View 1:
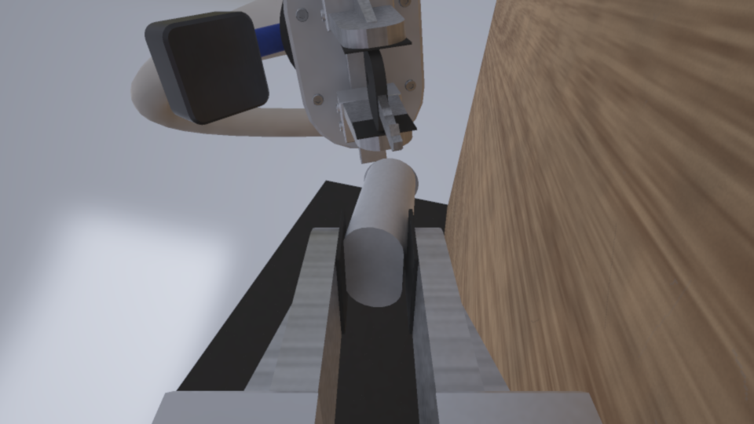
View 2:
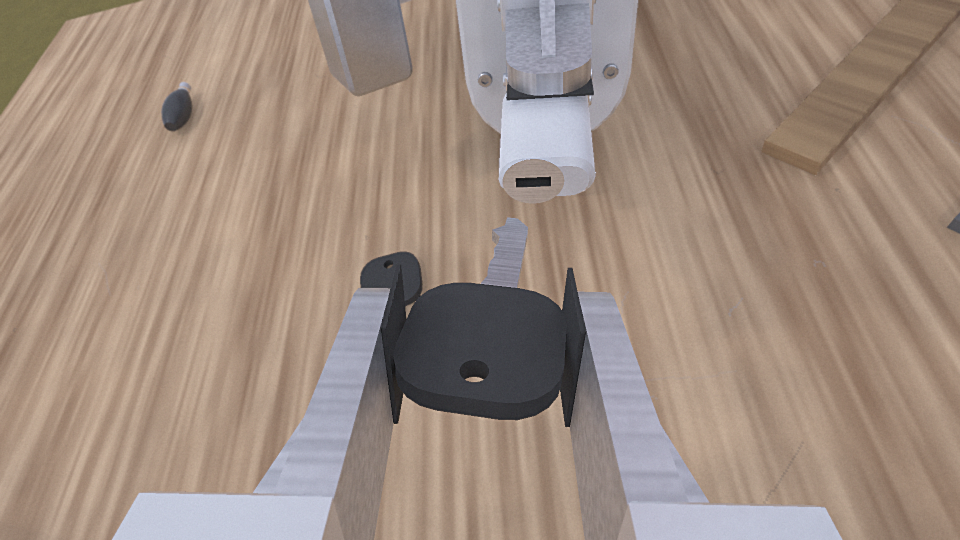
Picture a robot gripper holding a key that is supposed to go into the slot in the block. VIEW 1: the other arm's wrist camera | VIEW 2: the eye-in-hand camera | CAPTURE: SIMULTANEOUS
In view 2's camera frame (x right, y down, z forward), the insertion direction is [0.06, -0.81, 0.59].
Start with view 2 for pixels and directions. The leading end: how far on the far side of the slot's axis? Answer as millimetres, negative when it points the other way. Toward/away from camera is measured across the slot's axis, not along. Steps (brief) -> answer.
View 2: leading end at (512, 223), slot at (533, 182)
View 1: leading end at (398, 145), slot at (390, 183)
Let g be the gap along the axis, d the offset away from view 2's camera, and s the offset to the right in view 2
s ≈ -4.2 mm
In view 2 it looks 8.0 mm out along the axis: 0.7 g + 0.71 d + 0.02 s = 8.0
In view 1 it looks -0.5 mm across the axis (right is positive): 0.97 d + 0.24 s = -0.5
Solving: g = 11.0 mm, d = 0.5 mm
Answer: 0.5
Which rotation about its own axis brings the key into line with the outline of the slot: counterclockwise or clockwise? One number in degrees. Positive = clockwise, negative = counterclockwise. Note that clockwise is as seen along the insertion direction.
-5
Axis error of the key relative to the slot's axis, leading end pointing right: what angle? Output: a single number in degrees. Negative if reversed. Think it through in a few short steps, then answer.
Leading end at (512, 223)
30 mm back along its center line: (488, 322)
If it were straight, that would be at (508, 359)
The difference has a component of 18.9 px left
At about 6.24 px/mm, that's 18.9 / 6.24 = 3.0 mm
Its tail end leans asin(3.0 / 30) = 6° that way, so its leading end points right
Answer: 6
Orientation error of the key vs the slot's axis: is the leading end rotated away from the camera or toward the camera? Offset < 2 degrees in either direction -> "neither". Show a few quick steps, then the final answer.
If it were straight, the key would be seen about 49° from end-on
It's seen about 31° from end-on
Its tail end leans 49 - 31 = 18° toward the camera, so its leading end points away from the camera
Answer: Away
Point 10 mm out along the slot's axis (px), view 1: (396, 162)
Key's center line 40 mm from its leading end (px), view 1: (373, 80)
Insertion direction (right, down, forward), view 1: [-0.16, 0.58, -0.80]
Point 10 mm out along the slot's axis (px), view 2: (533, 217)
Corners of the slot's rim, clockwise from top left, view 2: (515, 177), (550, 176), (550, 186), (516, 187)
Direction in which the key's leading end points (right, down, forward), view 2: [0.17, -0.58, 0.80]
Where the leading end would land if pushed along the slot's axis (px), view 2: (513, 183)
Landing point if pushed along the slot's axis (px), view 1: (392, 167)
